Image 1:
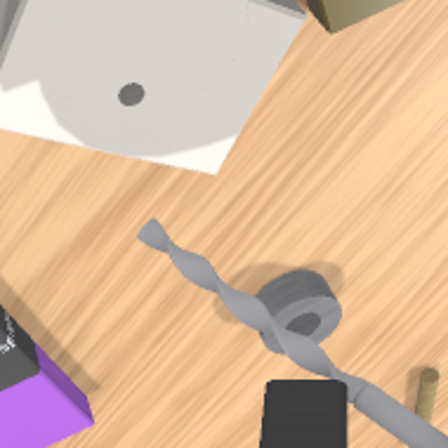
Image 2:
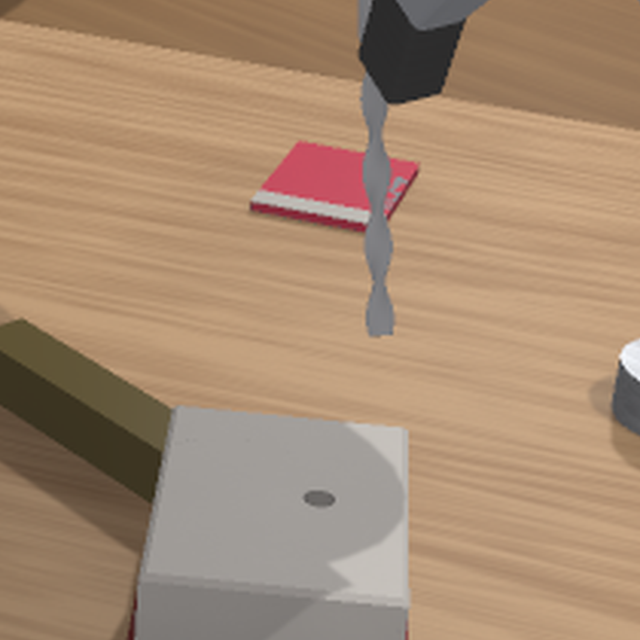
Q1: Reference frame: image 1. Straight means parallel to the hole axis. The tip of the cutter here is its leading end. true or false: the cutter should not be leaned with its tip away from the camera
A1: false
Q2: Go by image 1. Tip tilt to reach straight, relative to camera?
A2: 14° away from the camera.
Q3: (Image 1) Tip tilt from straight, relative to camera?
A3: 14° toward the camera.
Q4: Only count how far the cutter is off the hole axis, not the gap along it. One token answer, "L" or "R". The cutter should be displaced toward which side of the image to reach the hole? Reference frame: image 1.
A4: R
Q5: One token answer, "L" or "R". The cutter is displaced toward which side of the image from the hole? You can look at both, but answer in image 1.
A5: L
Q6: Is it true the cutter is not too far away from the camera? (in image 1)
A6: No
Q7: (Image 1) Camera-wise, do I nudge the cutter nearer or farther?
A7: nearer
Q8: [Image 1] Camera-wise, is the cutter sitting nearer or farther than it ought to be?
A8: farther
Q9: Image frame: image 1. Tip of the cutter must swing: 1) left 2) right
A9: 2
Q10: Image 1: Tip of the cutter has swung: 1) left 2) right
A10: 1
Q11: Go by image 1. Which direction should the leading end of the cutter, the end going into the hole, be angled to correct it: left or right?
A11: right
